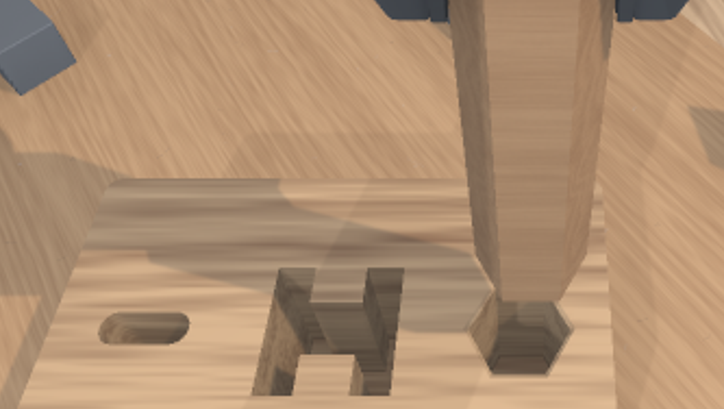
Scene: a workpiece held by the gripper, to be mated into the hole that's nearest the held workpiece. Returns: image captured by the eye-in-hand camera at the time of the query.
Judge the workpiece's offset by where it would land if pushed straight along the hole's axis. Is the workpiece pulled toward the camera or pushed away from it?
pushed
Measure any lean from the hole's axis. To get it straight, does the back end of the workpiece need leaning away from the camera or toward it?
Away from the camera
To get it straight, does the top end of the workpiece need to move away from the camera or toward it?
Away
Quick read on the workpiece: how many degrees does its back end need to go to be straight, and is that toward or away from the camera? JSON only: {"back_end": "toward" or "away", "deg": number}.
{"back_end": "away", "deg": 2}
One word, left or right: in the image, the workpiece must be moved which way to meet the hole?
left
